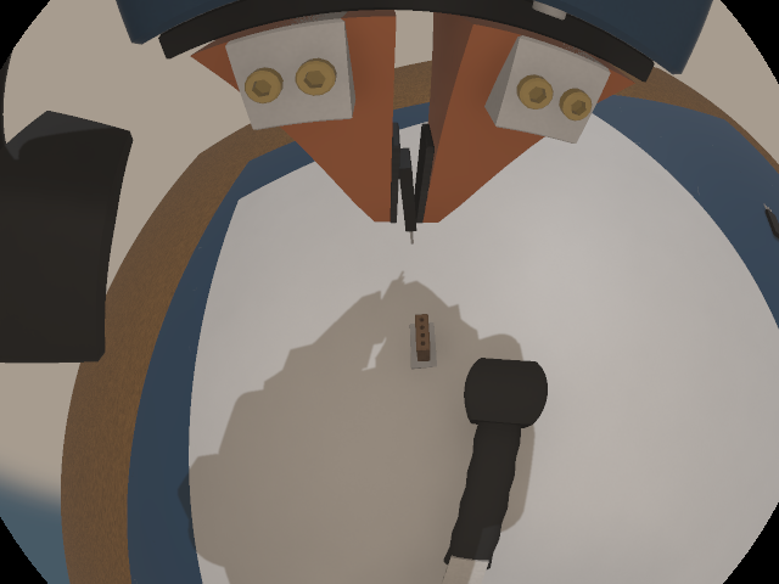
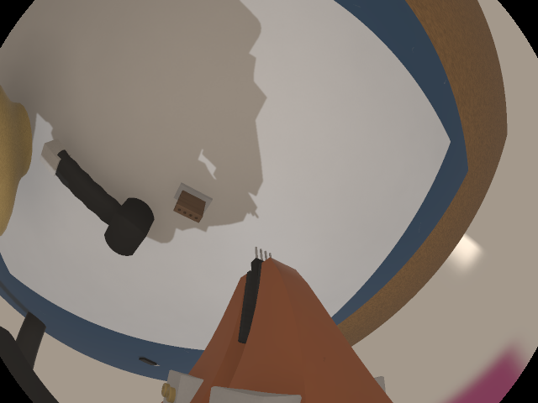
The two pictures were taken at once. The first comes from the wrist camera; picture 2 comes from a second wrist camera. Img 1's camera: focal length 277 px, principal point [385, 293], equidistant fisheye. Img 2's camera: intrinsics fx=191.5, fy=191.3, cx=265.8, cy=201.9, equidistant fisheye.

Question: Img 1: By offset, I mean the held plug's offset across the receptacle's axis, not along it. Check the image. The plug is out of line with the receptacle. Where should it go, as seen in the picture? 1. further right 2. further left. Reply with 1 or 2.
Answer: 1

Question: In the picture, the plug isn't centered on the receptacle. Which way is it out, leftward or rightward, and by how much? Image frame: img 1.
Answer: Leftward, 0.8 mm

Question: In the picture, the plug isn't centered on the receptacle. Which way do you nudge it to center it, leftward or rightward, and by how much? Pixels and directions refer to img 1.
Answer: Rightward, 0.8 mm

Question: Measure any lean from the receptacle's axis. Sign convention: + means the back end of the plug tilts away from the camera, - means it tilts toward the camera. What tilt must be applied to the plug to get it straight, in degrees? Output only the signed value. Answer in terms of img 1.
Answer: +3

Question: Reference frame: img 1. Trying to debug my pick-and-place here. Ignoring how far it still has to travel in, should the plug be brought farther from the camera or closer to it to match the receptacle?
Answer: Closer
